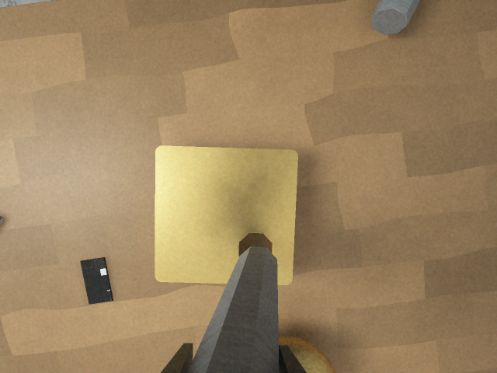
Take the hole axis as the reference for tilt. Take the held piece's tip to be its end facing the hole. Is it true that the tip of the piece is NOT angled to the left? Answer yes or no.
yes

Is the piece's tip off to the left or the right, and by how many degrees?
The right, 9°

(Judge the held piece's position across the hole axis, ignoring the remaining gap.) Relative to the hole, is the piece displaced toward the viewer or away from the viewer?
Away from the viewer

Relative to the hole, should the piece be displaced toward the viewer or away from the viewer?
Toward the viewer

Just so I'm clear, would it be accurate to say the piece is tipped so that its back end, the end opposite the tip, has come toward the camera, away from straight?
Yes

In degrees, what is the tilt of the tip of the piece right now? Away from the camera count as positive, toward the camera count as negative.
+2°
